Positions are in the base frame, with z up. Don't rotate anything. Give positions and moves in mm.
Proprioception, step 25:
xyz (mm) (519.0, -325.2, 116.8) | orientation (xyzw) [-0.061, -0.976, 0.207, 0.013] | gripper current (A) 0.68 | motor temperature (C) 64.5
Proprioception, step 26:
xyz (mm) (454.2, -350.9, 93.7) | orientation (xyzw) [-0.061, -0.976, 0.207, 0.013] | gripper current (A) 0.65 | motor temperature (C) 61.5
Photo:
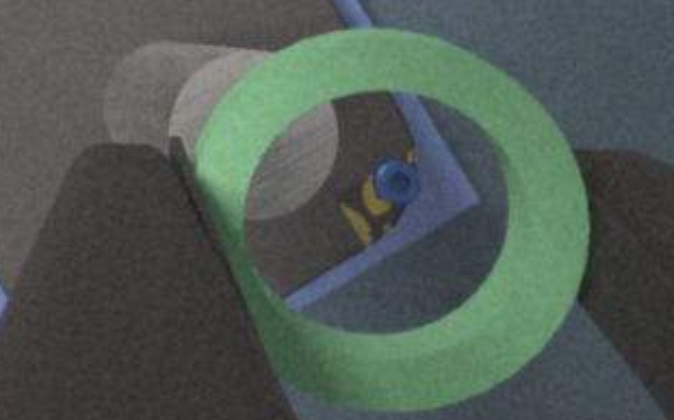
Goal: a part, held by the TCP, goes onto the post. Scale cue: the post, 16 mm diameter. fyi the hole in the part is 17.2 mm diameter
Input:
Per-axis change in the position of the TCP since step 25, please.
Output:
(-64.8, -25.7, -23.1)

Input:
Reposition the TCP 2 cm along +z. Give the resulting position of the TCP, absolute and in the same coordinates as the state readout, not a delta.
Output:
(454.2, -350.9, 113.7)
